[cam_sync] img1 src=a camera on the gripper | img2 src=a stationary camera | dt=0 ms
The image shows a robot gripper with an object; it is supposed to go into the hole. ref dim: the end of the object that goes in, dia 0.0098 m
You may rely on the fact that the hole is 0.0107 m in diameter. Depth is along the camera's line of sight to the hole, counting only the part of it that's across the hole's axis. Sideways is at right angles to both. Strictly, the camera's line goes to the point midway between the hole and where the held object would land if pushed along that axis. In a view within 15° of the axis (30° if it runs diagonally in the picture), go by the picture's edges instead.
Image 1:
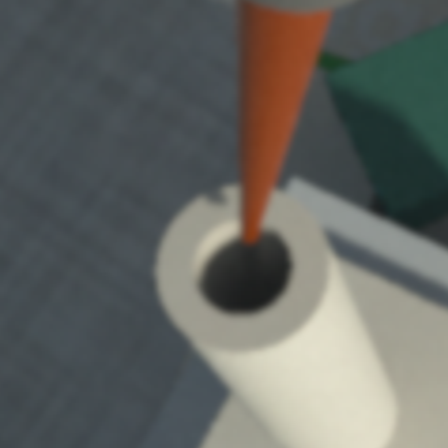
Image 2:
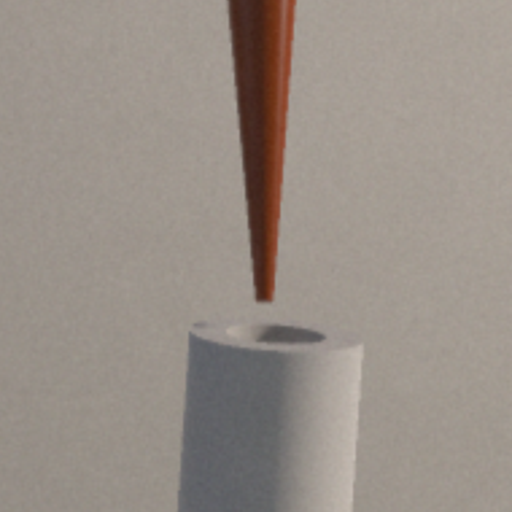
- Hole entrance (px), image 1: [242, 267]
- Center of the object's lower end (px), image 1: [248, 235]
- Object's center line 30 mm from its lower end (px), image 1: [275, 58]
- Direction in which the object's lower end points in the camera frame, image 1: [-0.23, 0.67, 0.71]
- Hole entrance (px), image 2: [276, 334]
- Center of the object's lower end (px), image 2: [264, 301]
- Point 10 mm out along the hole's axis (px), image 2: [282, 240]
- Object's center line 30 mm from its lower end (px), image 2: [261, 32]
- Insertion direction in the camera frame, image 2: [-0.07, 1.00, -0.02]
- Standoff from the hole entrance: 2.9 mm
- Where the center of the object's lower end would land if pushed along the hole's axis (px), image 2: [262, 329]
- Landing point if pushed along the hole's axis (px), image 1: [253, 243]
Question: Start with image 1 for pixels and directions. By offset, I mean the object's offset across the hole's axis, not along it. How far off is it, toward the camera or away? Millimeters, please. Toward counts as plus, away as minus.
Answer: -1.8 mm
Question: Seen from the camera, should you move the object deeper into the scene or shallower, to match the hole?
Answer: Shallower
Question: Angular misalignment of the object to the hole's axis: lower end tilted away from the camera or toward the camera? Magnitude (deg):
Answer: Toward, 7 degrees
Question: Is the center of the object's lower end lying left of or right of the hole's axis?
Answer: Right
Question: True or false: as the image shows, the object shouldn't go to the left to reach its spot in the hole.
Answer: False
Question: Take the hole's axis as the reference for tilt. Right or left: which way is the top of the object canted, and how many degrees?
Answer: Right, 20 degrees
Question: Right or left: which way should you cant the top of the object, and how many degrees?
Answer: Left, 20 degrees
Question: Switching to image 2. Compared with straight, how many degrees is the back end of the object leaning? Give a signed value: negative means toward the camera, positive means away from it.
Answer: +20°
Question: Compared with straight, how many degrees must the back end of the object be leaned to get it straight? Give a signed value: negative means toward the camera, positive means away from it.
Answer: -20°
